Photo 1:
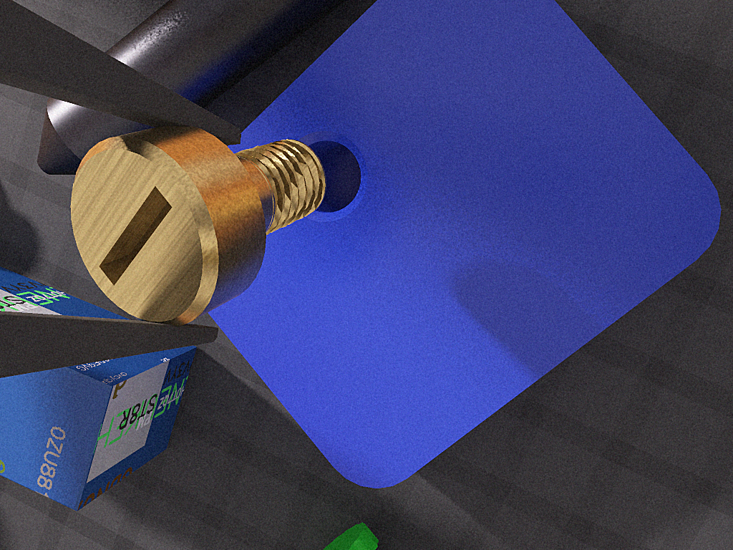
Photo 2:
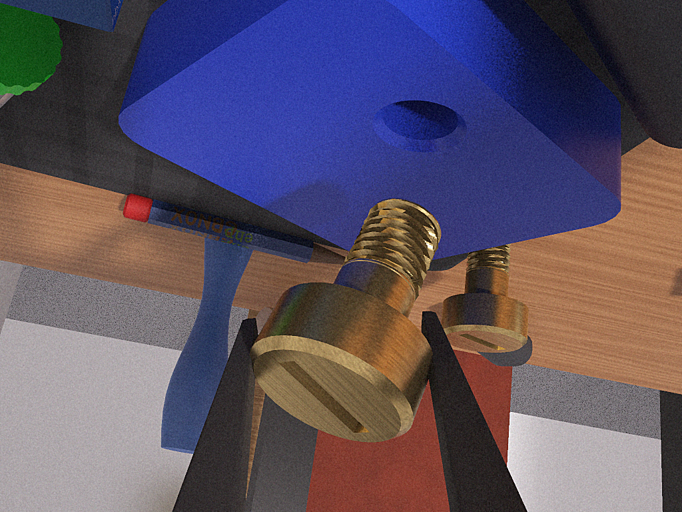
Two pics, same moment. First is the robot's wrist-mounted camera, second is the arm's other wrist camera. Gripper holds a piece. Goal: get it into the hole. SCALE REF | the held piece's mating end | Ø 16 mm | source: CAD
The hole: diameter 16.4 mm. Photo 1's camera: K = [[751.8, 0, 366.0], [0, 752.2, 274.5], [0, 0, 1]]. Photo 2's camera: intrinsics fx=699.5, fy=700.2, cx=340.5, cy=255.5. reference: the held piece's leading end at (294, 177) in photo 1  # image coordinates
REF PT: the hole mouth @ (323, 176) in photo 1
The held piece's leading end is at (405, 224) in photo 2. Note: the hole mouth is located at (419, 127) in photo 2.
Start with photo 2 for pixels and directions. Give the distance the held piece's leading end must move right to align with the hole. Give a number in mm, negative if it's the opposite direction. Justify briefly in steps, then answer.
Leading end at (405, 224), hole at (419, 127)
Gap along the axis ≈ 22.8 mm
Pushed straight in, it lands at (417, 129)
Its miss has a component of 1.9 px left
Scale that way ≈ 4.63 px/mm
Offset = 1.9 / 4.63 = 0.4 mm
Final answer: 0.4
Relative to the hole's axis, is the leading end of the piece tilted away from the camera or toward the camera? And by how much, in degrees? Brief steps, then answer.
If it were straight, the piece would be seen about 66° from end-on
It's seen about 50° from end-on
Its back end leans 66 - 50 = 16° toward the camera, so its leading end points away from the camera
Final answer: Away, 16 degrees
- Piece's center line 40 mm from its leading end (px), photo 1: (145, 233)
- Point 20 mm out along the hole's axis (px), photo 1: (295, 175)
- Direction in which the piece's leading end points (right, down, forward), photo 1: [0.50, -0.32, 0.81]
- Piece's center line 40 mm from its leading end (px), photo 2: (331, 386)
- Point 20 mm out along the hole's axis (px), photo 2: (409, 210)
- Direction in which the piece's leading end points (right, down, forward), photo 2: [0.38, -0.72, 0.58]
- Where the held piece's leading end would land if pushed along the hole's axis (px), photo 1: (326, 178)
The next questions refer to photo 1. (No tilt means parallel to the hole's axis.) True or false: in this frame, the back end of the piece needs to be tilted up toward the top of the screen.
True
